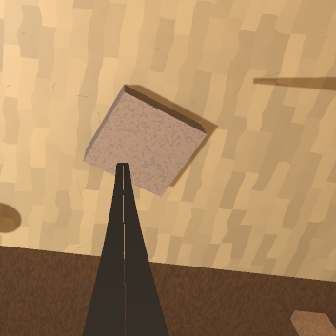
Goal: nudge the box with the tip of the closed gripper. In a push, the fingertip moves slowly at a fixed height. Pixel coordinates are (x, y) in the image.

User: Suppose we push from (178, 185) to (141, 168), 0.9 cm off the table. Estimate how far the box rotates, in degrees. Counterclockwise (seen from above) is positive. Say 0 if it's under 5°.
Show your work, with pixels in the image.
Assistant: In the image, it goes mostly left.
The center of mass is at (143, 142).
The push's line passes below the center of mass.
Pushing left, below the center of mass, turns it clockwise.
Answer: -20
